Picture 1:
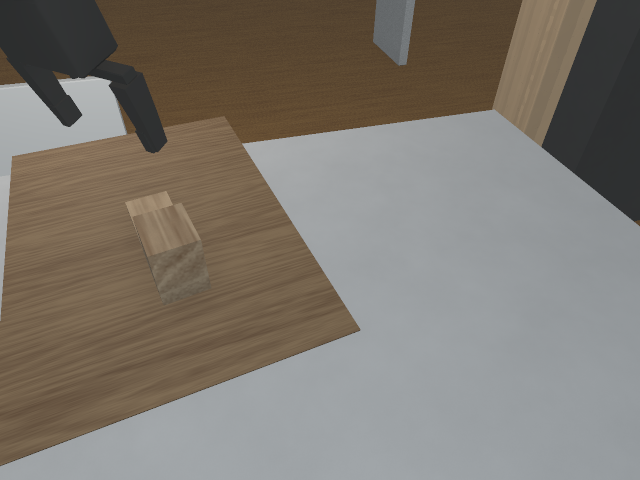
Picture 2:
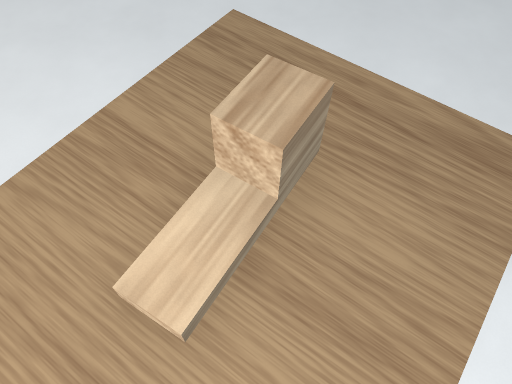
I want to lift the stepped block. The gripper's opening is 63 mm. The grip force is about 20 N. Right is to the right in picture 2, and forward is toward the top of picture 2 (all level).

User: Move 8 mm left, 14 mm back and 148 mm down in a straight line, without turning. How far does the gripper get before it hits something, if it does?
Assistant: About 94 mm
